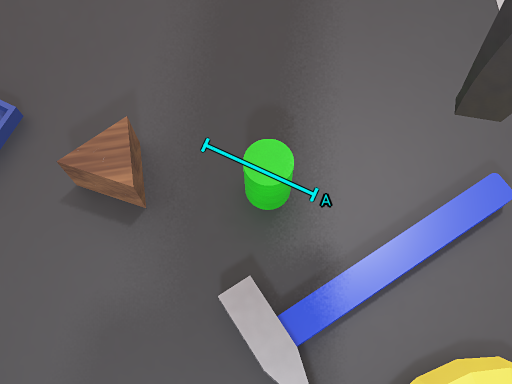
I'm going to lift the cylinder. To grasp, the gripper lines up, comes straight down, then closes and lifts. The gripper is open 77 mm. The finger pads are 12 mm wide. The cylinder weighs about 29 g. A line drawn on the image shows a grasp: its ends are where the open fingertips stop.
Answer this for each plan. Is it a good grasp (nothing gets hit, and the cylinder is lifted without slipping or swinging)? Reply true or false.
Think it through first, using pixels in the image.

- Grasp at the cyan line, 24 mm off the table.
Open fingertips: (205, 145) and (314, 194)
Way in: clear.
The fingers overlap it by 22 mm from their tips.
Width at the pads: 29 mm
Once gripped, the pads press on it head-on.
Weight: about 29 g
Center of mass: (268, 175), 1 mm horizontally from the middle of where it's gripped
The pads can hold that.
Answer: true
